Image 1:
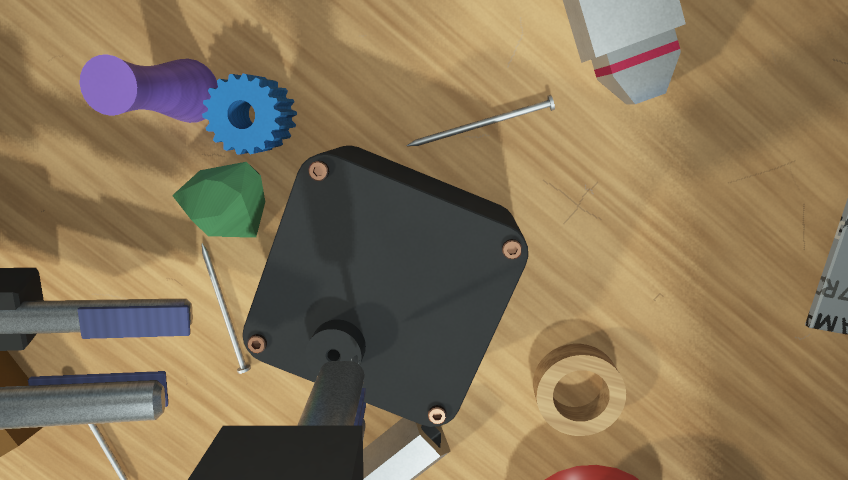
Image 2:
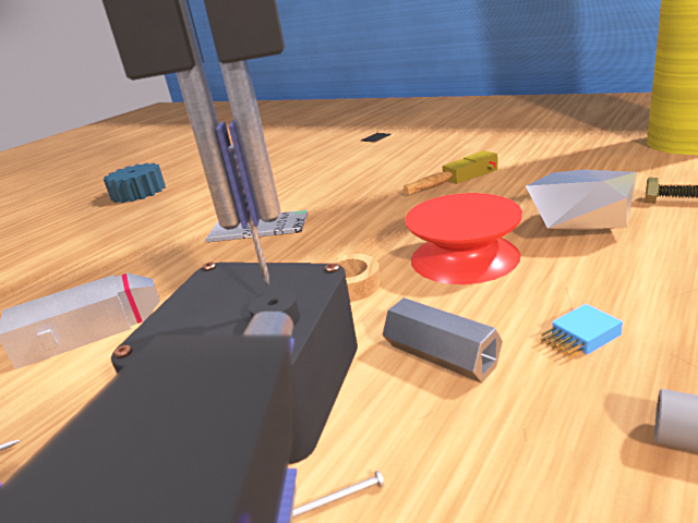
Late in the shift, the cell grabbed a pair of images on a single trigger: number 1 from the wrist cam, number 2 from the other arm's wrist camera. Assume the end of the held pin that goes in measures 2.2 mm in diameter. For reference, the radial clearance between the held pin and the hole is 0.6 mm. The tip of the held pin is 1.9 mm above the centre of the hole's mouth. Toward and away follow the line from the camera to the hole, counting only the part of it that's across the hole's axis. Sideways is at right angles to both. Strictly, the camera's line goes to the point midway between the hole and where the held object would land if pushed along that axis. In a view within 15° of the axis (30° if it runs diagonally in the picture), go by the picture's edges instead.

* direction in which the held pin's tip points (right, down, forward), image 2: [0.16, 0.90, 0.41]
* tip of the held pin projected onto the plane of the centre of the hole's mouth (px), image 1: (357,352)
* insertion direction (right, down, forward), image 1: [0.06, -0.22, 0.97]
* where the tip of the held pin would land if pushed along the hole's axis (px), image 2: (269,291)
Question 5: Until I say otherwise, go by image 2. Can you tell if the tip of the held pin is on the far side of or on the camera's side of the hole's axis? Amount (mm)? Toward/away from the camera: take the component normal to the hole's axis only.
6.9 mm to the far side
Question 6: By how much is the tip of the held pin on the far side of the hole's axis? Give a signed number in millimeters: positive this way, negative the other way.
6.9
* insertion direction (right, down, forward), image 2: [0.15, 0.87, 0.46]
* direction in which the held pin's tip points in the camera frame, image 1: [0.00, -0.21, 0.98]
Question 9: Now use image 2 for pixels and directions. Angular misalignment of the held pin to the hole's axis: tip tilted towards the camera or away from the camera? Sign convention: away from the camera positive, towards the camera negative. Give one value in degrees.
-3
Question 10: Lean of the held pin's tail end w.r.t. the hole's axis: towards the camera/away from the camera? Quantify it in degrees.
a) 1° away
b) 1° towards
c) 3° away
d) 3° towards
c
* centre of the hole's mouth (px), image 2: (272,301)
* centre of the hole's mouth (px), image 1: (333,355)
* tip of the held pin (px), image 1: (356,355)
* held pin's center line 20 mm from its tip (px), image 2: (254,232)
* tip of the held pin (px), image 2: (268,287)
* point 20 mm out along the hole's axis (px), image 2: (258,247)
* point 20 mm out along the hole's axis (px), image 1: (316,390)
